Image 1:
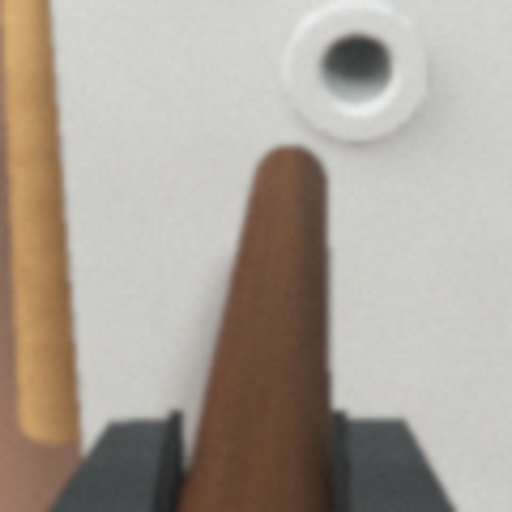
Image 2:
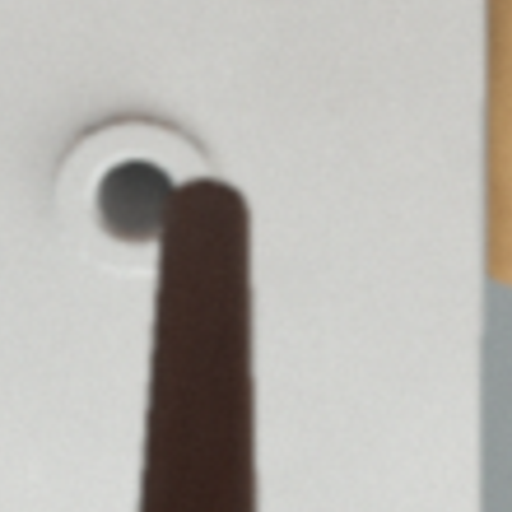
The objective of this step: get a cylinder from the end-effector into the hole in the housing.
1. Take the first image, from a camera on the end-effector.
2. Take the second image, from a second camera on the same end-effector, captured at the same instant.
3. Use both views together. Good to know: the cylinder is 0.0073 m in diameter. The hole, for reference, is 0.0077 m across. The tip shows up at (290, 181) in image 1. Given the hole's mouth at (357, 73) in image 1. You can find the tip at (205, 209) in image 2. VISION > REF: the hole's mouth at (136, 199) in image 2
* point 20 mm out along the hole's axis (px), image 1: (364, 153)
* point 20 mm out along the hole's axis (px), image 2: (118, 295)
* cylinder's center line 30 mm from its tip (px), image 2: (198, 476)
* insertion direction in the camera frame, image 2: [-0.01, -0.34, 0.94]
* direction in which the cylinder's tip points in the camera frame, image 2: [-0.01, -0.51, 0.86]
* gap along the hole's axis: 14.7 mm
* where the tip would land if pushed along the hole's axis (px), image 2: (209, 148)
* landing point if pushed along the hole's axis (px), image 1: (293, 119)

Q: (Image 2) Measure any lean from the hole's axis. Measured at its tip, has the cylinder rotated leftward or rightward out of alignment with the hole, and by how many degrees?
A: Leftward, 2°

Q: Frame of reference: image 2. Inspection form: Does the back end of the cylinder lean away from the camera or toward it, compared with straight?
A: The back end leans 11° away from the camera.

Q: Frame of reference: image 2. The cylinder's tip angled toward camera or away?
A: toward

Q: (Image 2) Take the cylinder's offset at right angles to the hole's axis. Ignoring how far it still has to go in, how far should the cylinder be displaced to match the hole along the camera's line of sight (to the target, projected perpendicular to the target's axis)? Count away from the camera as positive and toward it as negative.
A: +5.9 mm

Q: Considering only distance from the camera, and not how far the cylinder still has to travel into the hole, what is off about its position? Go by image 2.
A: It is too close to the camera

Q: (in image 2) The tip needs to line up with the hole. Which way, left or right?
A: left

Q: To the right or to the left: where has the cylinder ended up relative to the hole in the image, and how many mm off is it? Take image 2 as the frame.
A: To the right, 6.1 mm
